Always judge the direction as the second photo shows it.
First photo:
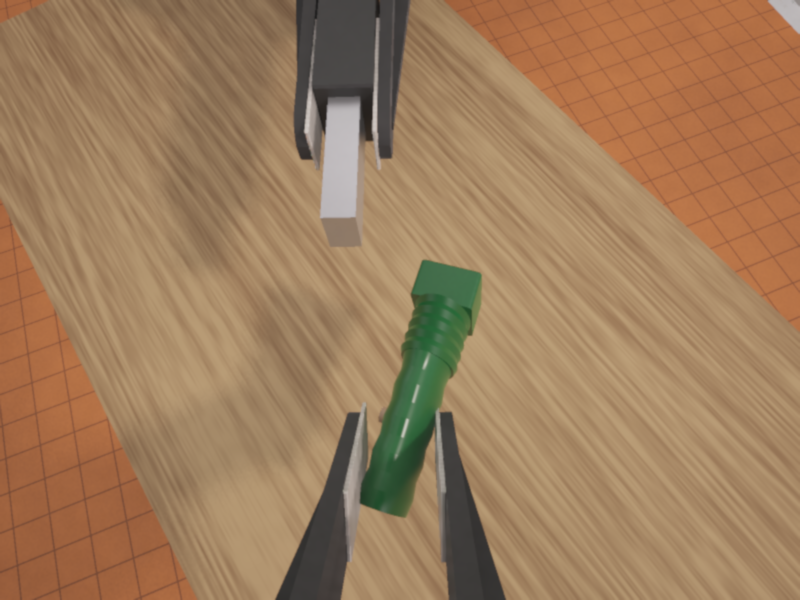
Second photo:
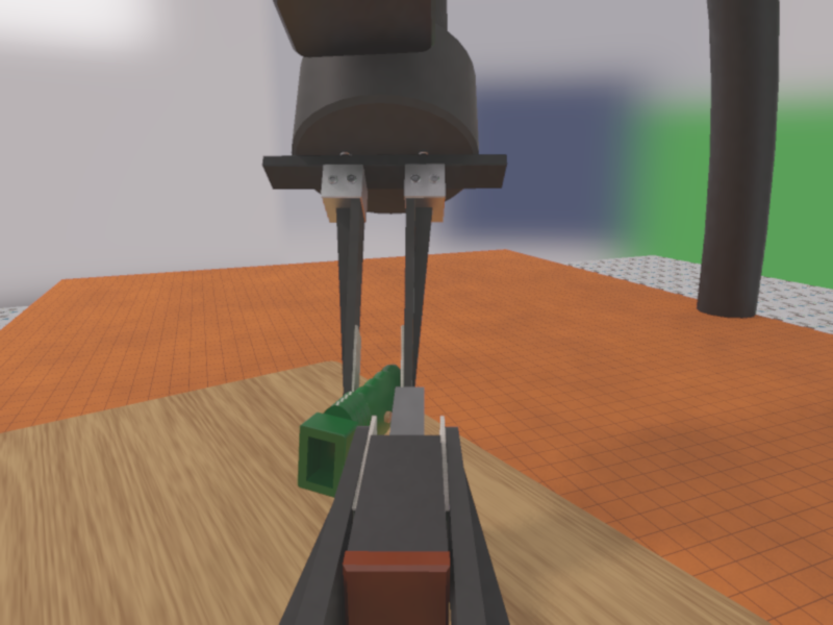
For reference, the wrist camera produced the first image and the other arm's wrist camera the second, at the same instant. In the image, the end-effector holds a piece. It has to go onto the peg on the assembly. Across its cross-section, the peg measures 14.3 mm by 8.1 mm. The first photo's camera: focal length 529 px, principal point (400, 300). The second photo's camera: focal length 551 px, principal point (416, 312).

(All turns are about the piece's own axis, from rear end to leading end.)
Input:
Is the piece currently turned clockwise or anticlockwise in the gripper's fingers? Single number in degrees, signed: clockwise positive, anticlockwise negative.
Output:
5.7
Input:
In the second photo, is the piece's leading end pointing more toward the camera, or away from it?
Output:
toward
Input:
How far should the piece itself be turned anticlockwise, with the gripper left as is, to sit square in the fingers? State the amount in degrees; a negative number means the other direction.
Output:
5.7
